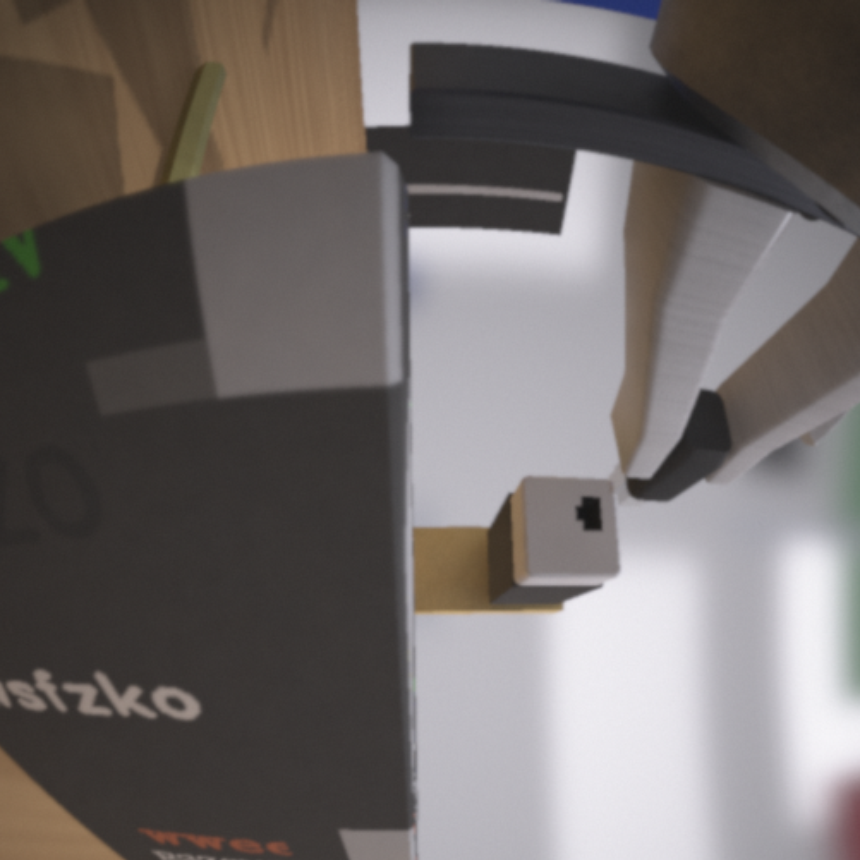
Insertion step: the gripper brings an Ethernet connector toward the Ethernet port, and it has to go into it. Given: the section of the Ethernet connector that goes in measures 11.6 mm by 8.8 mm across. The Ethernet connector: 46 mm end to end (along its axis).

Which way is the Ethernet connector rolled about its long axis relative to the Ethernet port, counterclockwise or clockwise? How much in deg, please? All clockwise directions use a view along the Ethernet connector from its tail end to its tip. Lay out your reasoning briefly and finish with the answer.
Across its tip, its midline runs from (624, 468) to (628, 506)
Matched to the Ethernet port, that would run from (624, 468) to (628, 506)
So it's rolled about 0°
Answer: 0°
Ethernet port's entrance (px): (591, 513)
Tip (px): (626, 487)
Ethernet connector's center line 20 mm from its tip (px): (655, 462)
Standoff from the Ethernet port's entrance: 29.4 mm
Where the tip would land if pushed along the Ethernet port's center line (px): (594, 513)
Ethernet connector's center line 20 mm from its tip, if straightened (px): (655, 463)
